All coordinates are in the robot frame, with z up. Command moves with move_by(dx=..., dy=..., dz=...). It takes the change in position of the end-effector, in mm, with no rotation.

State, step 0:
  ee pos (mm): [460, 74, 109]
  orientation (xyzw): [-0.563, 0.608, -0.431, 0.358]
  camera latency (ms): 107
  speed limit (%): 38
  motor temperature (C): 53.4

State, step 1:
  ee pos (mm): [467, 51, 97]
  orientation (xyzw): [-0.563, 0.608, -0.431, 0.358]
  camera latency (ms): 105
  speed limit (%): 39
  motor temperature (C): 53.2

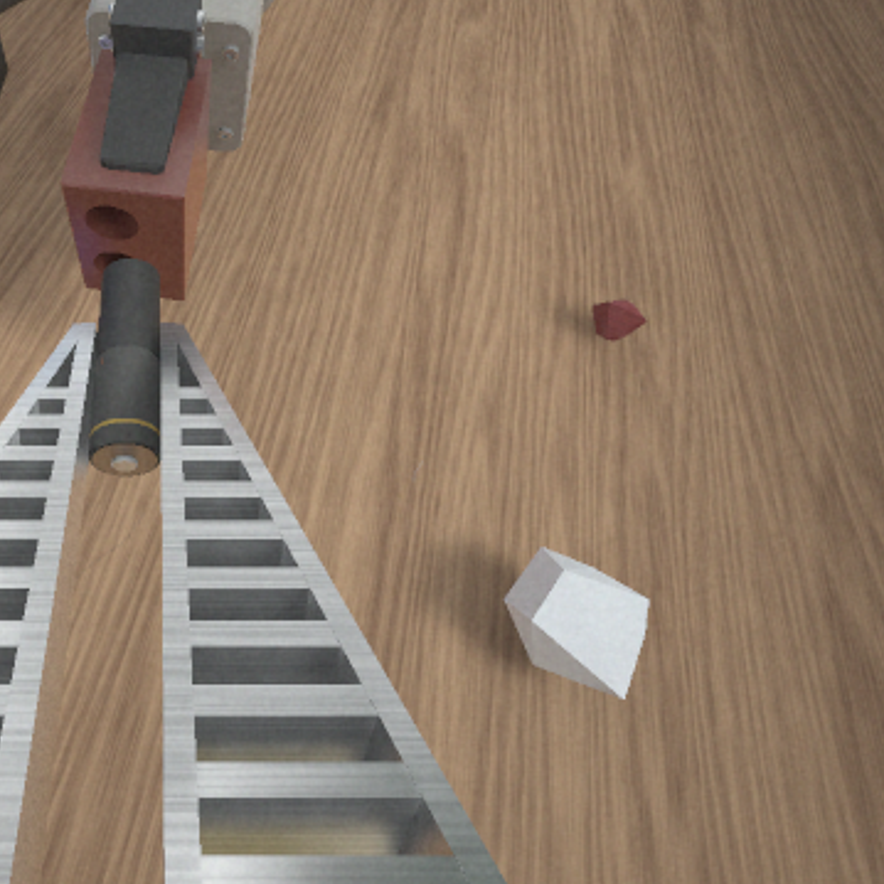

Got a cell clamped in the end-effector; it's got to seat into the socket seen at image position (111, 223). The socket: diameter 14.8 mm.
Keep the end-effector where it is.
move_by(dx=0, dy=0, dz=0)
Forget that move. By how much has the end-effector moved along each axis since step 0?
[7, -23, -12]
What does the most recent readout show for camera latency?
105 ms
